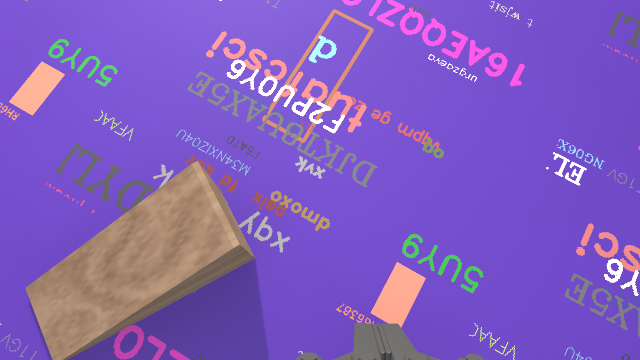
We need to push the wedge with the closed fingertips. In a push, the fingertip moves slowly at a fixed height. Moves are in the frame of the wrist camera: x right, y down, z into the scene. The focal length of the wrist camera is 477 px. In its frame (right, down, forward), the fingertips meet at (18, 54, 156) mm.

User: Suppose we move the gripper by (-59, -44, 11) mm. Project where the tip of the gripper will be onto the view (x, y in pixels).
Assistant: (204, 210)

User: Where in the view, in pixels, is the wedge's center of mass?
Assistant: (160, 254)

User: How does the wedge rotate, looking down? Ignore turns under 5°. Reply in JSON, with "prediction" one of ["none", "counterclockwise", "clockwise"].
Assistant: {"prediction": "counterclockwise"}
